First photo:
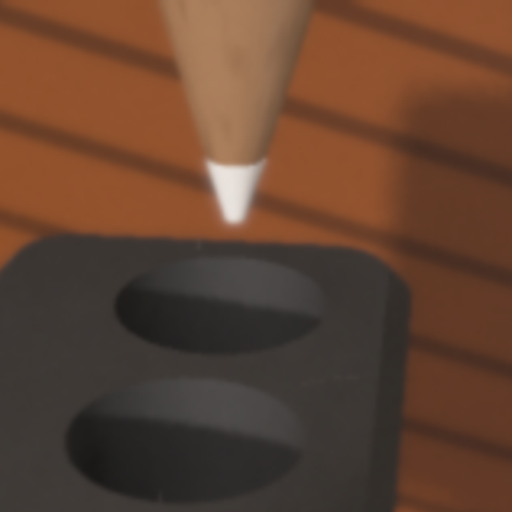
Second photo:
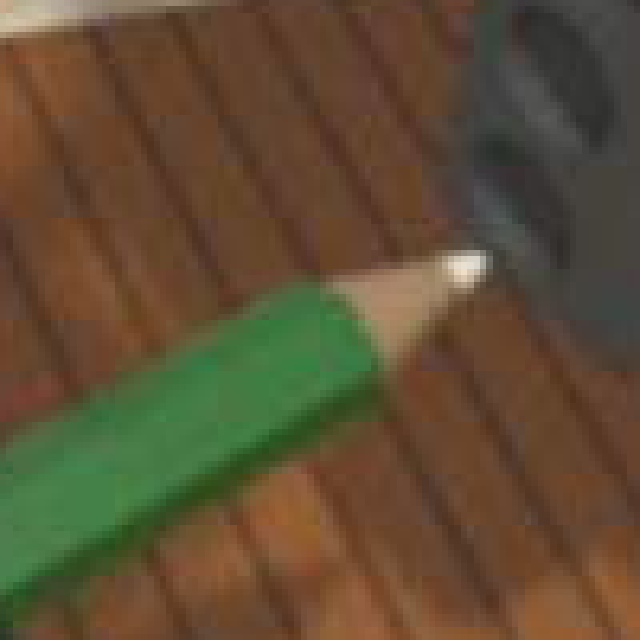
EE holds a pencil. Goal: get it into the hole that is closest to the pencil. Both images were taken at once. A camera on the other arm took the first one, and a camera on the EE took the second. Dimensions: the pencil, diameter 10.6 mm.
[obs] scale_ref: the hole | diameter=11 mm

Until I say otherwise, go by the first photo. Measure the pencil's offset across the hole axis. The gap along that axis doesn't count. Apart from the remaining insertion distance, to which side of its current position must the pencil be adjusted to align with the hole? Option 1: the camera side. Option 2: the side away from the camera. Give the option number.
1
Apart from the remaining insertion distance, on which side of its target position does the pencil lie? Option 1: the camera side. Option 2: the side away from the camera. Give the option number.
2
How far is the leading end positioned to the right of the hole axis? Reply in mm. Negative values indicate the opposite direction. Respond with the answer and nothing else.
0.7
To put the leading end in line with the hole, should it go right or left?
Left
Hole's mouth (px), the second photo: (520, 208)
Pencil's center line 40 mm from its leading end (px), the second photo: (34, 524)
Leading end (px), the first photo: (235, 218)
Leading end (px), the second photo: (480, 260)
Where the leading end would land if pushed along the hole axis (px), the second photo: (507, 244)
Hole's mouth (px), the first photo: (220, 303)
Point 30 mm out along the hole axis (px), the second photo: (191, 400)
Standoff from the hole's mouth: 2.7 mm
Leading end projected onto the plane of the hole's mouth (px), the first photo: (234, 266)
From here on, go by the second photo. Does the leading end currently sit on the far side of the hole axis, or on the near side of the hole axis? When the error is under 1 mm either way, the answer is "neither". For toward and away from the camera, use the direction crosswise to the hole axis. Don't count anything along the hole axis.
Far side
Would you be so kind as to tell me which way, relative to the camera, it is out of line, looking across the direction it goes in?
Away from the camera
